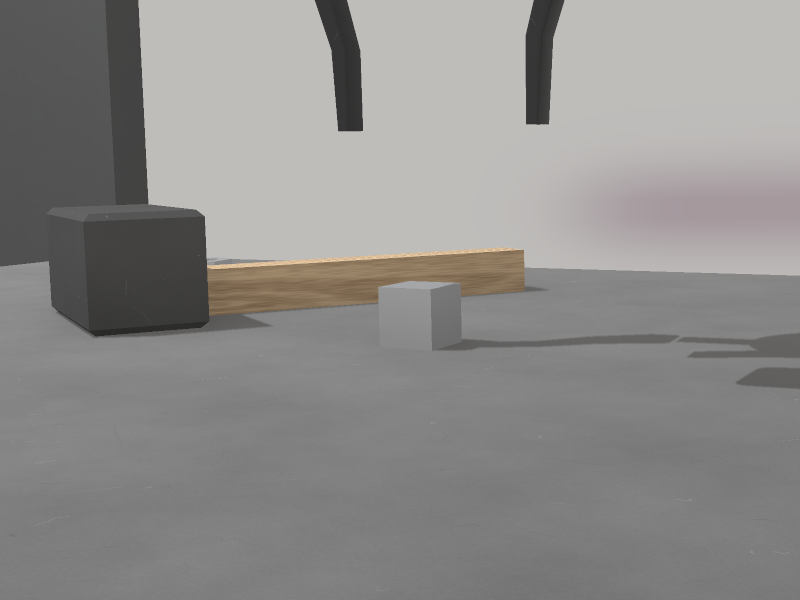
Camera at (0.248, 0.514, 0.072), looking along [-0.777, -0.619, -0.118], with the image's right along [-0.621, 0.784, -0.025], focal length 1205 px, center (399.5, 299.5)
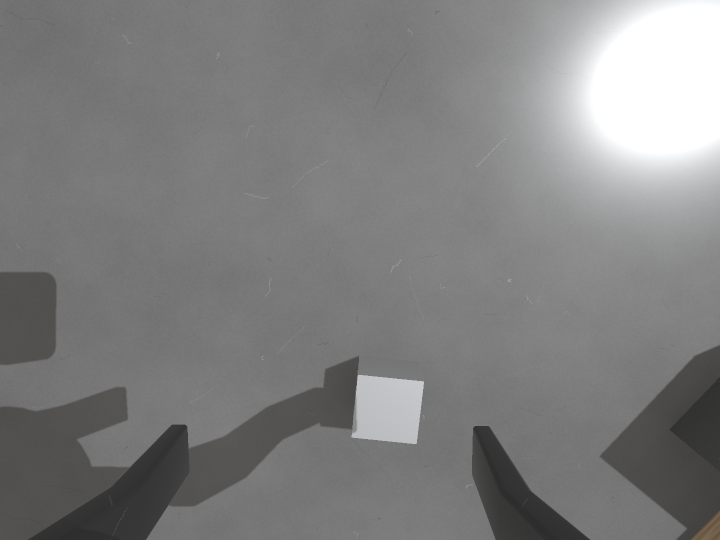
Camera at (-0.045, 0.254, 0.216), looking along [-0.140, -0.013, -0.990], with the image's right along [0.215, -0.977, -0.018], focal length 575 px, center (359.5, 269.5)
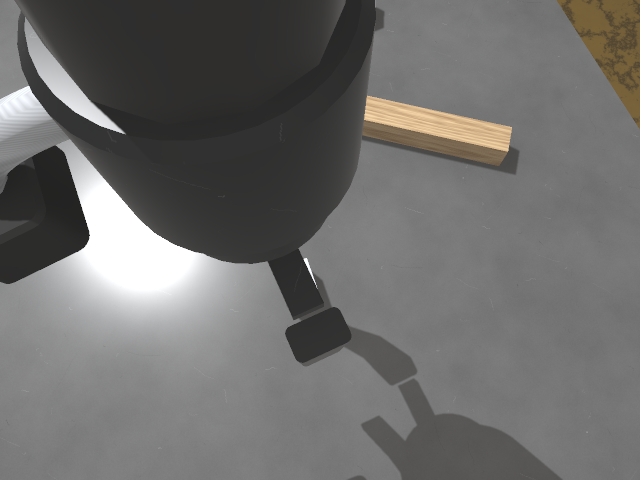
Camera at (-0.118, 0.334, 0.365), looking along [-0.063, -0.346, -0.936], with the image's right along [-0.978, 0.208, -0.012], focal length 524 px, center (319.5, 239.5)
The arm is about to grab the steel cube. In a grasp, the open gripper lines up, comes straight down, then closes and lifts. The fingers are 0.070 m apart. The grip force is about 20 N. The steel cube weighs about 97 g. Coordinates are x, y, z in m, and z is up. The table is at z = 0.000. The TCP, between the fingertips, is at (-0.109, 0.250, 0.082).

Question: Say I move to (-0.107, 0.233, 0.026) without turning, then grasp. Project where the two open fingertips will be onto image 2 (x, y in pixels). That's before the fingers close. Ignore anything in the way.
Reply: (290, 379) and (494, 380)

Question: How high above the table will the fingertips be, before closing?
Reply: 0.026 m

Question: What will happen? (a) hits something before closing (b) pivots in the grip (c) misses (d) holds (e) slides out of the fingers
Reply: c

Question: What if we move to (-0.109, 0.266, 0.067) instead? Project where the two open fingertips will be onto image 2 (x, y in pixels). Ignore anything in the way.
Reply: (149, 412) and (405, 413)

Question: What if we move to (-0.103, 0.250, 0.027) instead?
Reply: (242, 358) and (448, 358)

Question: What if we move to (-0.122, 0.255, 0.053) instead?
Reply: (196, 442) and (429, 444)

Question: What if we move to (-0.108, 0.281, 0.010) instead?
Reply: (167, 341) and (356, 341)

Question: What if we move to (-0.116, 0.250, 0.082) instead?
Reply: (184, 474) and (465, 475)

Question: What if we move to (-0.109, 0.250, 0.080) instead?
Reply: (191, 445) and (470, 447)
